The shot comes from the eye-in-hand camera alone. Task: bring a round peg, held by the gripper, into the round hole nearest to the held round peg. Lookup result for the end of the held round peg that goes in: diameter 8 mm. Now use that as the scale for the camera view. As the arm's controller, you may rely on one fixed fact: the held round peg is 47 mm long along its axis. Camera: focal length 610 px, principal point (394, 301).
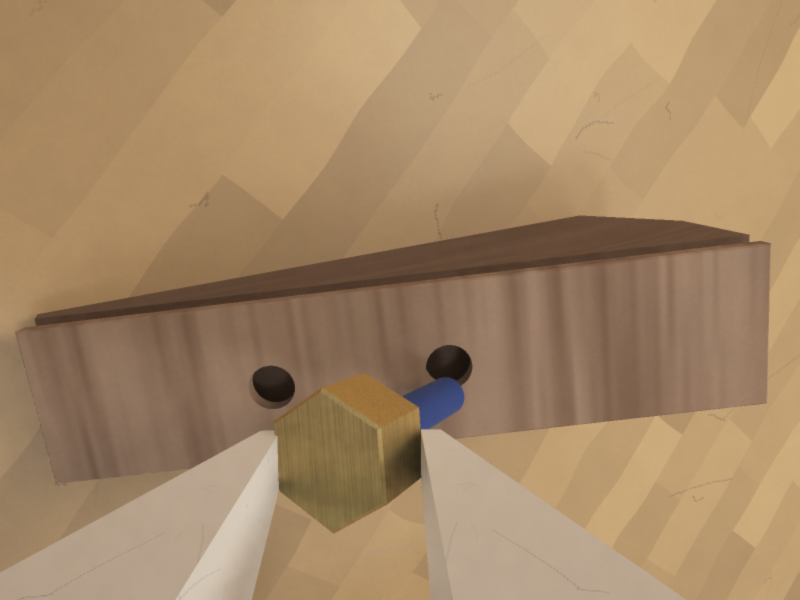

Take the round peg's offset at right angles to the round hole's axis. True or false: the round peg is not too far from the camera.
False

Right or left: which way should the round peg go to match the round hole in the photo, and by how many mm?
Right, 2.1 mm

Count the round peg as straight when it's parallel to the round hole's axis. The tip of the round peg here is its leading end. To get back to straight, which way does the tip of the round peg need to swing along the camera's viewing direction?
Toward the camera

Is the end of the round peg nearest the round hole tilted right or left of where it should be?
right
